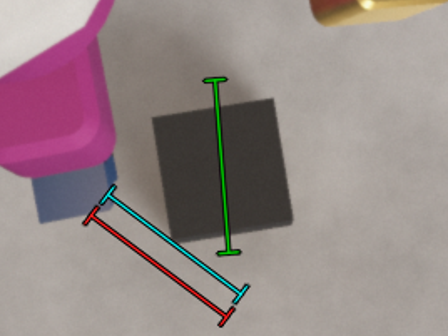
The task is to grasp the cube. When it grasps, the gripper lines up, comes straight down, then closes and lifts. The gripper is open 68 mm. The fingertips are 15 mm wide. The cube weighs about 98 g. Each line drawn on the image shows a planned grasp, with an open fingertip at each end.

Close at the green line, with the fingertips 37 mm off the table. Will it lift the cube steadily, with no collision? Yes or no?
Yes
